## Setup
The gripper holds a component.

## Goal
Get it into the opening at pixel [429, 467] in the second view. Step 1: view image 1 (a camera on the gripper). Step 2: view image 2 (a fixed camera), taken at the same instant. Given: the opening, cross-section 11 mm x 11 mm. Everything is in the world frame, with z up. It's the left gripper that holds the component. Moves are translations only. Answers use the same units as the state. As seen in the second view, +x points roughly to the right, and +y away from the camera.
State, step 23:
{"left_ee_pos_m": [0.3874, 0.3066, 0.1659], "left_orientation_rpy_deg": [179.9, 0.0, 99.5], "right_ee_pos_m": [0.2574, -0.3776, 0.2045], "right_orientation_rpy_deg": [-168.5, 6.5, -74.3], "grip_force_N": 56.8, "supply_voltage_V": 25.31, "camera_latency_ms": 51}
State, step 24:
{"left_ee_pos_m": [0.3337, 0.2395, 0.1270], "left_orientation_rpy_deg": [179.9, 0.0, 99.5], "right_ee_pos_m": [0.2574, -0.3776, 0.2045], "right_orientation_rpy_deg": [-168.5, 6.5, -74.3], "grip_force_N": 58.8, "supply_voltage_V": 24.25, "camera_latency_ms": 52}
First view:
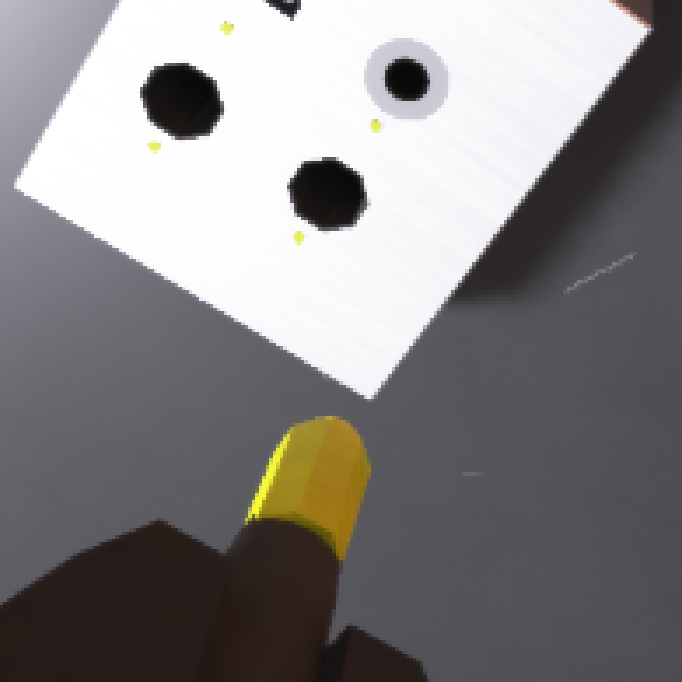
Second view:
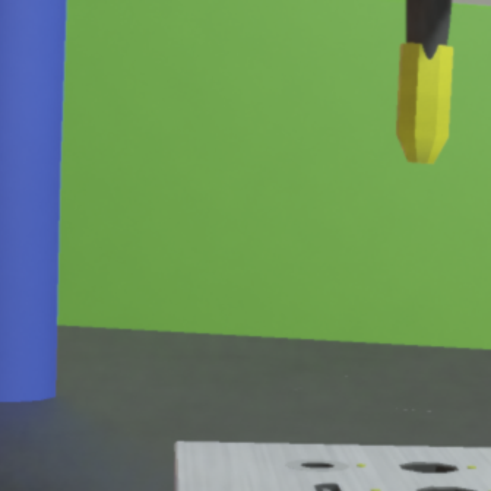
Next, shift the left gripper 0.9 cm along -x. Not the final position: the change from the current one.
[-0.0090, 0.0000, 0.0000]
